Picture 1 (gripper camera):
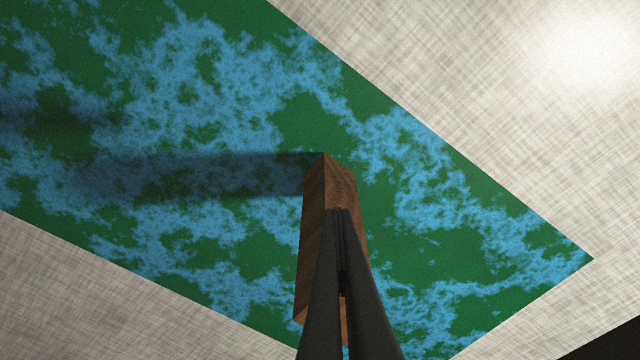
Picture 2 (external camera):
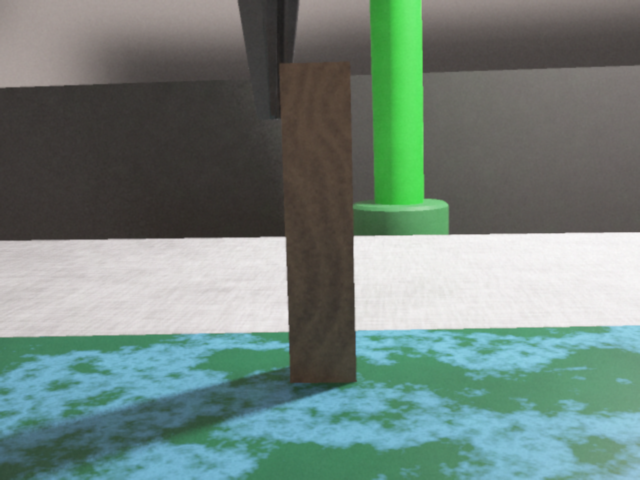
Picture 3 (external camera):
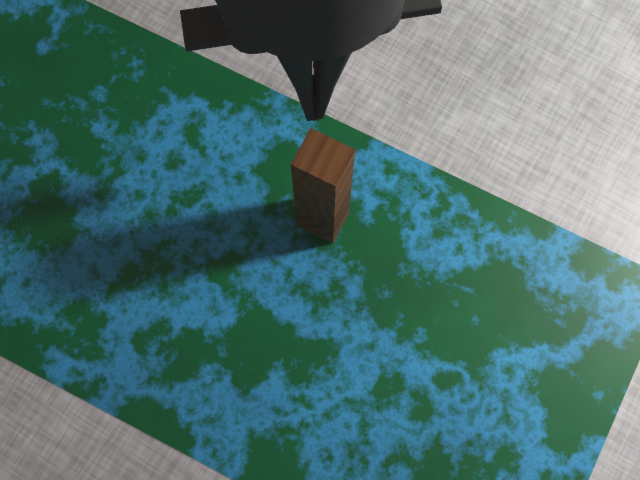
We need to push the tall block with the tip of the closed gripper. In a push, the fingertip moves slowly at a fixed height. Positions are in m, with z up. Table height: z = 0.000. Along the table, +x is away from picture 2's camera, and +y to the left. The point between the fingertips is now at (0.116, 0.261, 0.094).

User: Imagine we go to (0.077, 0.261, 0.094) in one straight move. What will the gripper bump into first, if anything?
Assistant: The tall block
